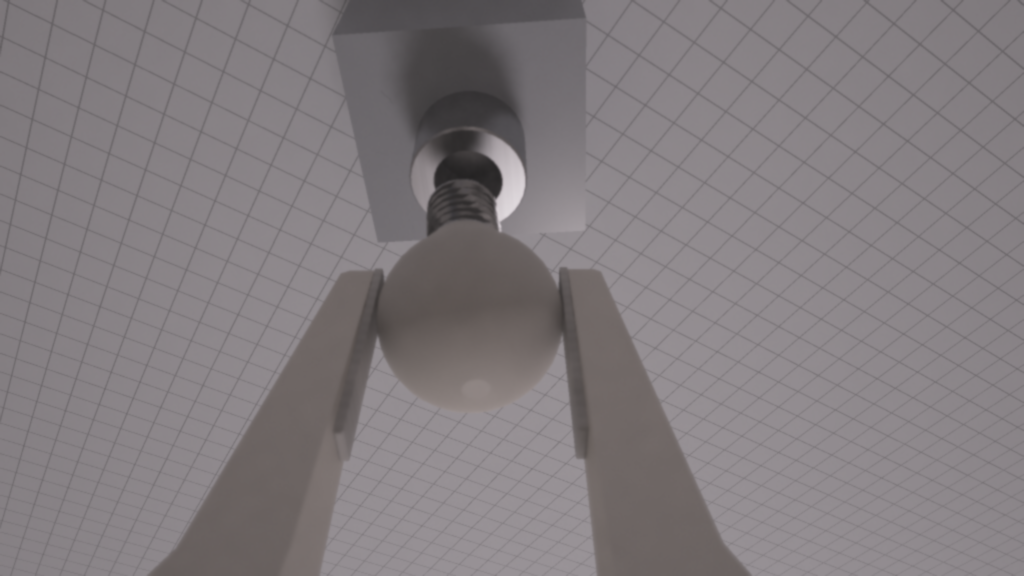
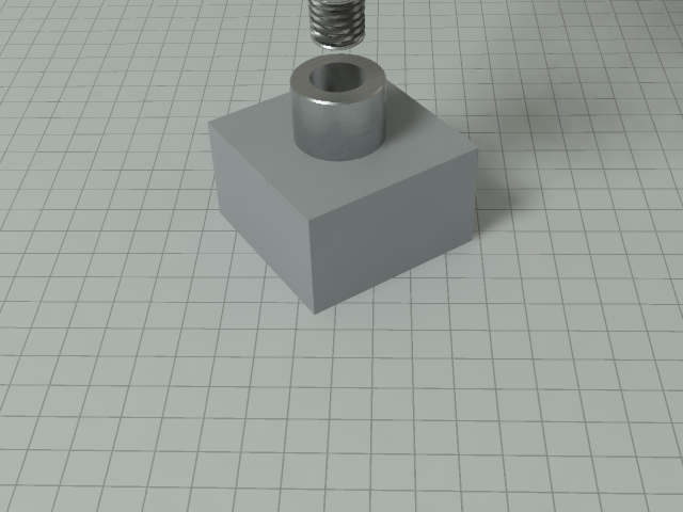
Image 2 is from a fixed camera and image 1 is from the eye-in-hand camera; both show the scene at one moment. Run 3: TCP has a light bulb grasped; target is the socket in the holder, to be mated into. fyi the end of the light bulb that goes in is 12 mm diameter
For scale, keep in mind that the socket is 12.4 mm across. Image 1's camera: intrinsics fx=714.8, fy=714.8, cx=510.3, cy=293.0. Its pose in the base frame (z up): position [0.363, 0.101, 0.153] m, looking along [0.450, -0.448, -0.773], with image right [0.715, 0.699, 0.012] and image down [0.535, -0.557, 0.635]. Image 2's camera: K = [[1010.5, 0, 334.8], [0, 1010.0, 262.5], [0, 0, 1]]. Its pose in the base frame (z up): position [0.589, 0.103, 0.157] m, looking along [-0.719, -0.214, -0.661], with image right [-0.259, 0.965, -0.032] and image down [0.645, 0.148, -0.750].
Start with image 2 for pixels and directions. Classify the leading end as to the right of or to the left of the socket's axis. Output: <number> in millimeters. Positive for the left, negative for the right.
-0.2
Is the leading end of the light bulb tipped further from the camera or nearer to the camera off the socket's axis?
further
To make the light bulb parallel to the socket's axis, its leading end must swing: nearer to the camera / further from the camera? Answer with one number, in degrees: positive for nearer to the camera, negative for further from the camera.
5
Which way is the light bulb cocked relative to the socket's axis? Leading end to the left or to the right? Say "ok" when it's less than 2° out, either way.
ok
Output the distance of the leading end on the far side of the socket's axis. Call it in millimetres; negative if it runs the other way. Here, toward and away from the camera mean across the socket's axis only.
1.0
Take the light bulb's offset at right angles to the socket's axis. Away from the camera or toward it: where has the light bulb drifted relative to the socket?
Away from it
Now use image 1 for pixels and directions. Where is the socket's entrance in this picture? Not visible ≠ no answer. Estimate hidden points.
[468, 182]
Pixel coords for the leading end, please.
[461, 207]
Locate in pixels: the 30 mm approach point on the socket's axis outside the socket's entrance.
[461, 287]
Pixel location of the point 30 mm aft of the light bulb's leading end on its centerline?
[471, 333]
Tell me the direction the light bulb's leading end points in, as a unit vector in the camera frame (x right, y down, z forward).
[-0.10, -0.66, 0.74]
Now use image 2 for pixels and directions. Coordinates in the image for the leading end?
[337, 35]
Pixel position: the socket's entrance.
[337, 77]
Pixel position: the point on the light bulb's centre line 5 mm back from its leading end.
[337, 15]
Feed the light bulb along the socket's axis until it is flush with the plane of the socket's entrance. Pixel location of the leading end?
[338, 74]
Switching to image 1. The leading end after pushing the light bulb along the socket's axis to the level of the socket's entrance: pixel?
[464, 178]
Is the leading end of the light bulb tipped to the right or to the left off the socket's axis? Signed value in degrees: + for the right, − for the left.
-5
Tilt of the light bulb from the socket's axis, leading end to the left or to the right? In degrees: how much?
left, 5°
